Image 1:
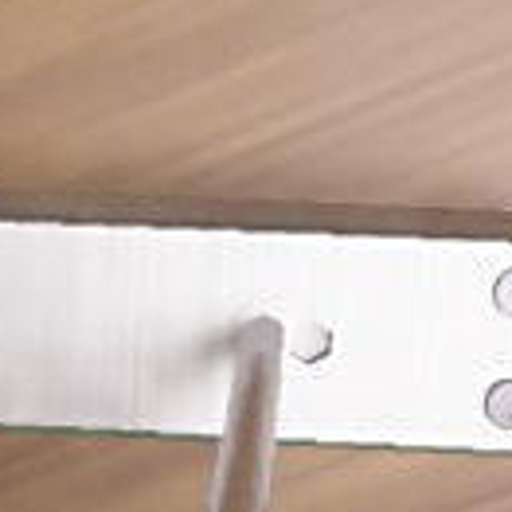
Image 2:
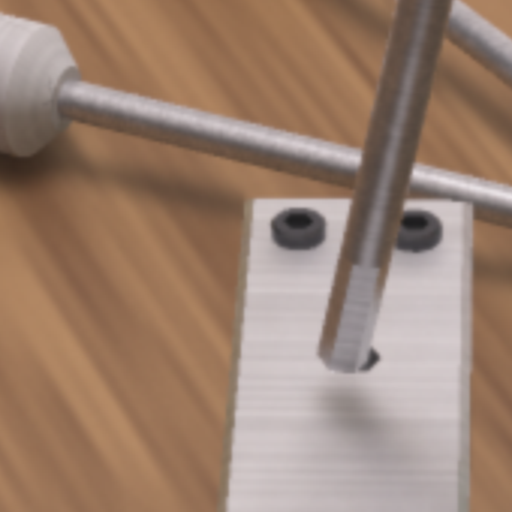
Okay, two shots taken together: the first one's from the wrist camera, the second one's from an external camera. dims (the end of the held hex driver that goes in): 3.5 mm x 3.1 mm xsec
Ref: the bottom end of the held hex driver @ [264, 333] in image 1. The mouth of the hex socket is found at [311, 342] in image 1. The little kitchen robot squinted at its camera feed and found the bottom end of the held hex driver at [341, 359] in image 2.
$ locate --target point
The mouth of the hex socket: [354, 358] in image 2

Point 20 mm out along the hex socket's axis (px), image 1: [334, 379]
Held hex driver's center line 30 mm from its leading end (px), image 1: [242, 477]
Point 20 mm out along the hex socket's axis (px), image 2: [351, 117]
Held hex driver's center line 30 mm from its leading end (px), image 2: [421, 16]
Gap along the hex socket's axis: 2.5 mm
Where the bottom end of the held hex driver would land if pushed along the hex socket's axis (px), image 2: [341, 389]
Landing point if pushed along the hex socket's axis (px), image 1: [262, 329]
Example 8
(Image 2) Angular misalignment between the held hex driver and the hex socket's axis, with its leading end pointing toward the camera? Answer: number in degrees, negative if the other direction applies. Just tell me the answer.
-6
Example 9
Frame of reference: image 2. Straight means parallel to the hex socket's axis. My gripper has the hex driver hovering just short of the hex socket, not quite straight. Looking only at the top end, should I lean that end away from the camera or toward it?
Away from the camera.
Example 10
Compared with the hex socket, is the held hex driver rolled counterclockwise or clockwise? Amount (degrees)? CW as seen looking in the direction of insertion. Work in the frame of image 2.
Counterclockwise, 1°
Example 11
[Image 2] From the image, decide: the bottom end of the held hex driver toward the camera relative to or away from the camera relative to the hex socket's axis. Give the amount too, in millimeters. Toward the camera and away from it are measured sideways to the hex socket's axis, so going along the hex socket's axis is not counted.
Toward, 3.7 mm
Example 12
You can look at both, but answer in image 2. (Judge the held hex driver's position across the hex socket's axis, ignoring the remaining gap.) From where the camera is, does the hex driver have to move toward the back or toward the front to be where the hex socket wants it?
back
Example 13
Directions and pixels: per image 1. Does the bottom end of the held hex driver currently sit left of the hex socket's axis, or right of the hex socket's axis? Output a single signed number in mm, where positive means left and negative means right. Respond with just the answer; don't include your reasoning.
3.7
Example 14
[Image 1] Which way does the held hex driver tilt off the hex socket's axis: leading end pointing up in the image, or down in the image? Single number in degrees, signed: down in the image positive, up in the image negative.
-11
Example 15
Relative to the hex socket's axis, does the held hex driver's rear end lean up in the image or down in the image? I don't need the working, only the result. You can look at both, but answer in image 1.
Down
